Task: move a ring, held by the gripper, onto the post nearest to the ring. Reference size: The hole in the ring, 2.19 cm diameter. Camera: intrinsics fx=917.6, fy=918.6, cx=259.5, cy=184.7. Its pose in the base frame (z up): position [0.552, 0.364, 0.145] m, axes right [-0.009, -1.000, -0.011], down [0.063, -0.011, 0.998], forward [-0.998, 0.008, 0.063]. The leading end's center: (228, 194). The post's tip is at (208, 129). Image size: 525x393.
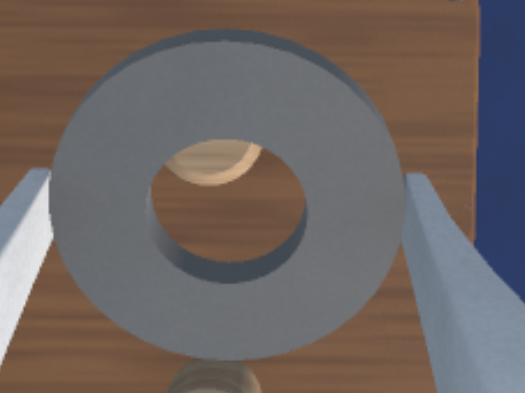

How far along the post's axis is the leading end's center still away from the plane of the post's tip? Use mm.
Unclear when looking along the axis: about 15 to 31 mm. A look from the side would help.
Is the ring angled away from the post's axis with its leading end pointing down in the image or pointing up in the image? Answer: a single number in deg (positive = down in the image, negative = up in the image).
-21.8
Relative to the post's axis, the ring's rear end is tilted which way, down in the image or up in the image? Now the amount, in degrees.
Down, 21.8 degrees
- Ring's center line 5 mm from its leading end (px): (227, 210)
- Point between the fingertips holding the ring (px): (228, 197)
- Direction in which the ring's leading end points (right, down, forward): [0.01, -0.43, 0.90]
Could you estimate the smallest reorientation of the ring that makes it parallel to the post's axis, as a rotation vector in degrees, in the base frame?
[0, 22, 0]
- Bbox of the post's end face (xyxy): [163, 84, 252, 173]
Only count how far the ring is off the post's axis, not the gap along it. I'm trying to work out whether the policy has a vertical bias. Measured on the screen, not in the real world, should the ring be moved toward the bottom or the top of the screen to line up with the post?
Top
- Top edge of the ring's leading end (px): (224, 28)
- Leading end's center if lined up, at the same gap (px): (195, 129)
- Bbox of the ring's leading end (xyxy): [58, 29, 399, 335]
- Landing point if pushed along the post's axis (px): (235, 183)
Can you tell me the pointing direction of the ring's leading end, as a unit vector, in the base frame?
[-0.93, 0.00, -0.37]
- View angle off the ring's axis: 26.1 degrees
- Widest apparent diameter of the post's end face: 90 px
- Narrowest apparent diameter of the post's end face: 89 px
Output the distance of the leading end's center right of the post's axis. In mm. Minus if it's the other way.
5
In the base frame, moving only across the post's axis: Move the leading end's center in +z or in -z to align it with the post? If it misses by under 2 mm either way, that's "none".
-z
